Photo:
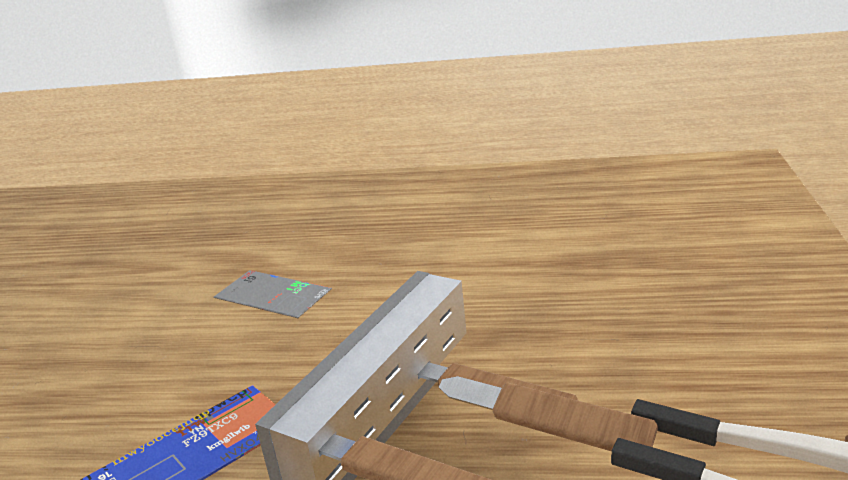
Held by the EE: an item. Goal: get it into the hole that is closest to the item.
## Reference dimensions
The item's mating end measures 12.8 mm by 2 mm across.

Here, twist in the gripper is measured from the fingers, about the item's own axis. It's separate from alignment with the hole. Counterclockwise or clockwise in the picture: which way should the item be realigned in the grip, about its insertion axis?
clockwise

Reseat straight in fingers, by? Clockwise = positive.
+21°

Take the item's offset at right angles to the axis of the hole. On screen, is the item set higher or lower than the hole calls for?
higher

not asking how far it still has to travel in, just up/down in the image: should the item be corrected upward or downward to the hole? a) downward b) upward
a

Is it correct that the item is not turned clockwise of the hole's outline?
Yes

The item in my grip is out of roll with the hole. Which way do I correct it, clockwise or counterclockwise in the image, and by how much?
Clockwise, by 21°.
